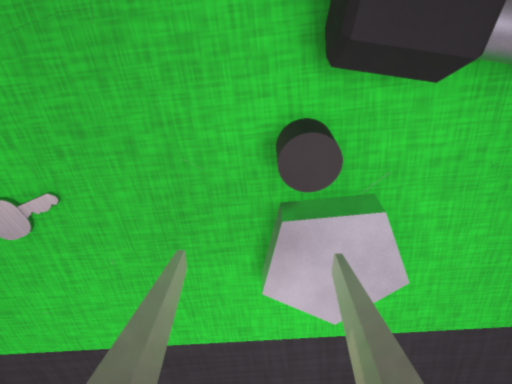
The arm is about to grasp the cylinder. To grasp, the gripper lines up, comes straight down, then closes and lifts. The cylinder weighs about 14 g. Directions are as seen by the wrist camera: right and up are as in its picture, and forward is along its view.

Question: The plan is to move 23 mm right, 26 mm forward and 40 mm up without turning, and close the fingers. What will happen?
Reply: It's held firmly, and lifts cleanly.

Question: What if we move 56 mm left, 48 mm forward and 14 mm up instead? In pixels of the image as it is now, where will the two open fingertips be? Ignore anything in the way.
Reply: (104, 216) and (212, 219)

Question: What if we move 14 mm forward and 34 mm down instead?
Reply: (192, 326) and (325, 330)

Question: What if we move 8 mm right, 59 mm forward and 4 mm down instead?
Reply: (221, 244) and (323, 247)
